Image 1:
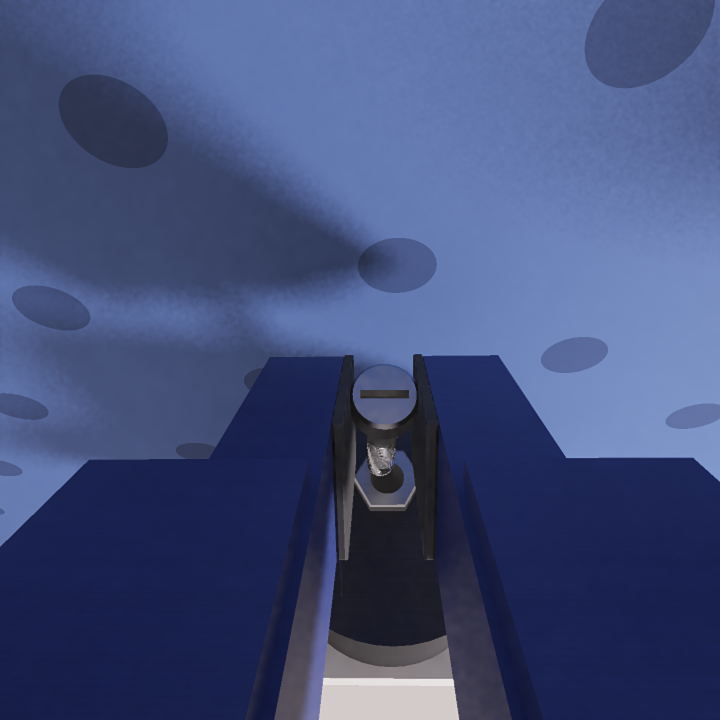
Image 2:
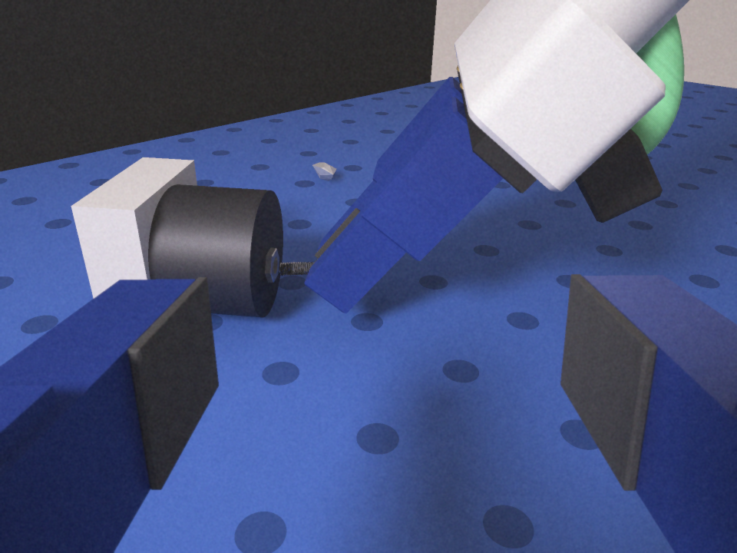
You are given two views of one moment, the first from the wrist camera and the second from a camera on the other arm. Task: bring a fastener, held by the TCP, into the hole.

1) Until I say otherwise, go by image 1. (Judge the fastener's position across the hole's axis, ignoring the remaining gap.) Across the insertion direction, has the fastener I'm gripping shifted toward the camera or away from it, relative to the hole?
It has shifted away from the camera.

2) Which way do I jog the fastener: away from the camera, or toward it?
toward

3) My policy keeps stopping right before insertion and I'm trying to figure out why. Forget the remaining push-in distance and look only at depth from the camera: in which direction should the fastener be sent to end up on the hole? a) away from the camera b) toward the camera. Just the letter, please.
b

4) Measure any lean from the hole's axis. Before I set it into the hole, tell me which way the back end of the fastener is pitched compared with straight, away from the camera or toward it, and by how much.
Toward the camera by 7°

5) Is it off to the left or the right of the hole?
left

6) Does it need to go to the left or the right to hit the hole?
right

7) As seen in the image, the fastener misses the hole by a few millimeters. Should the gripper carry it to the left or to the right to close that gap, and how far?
To the right, 1.5 mm
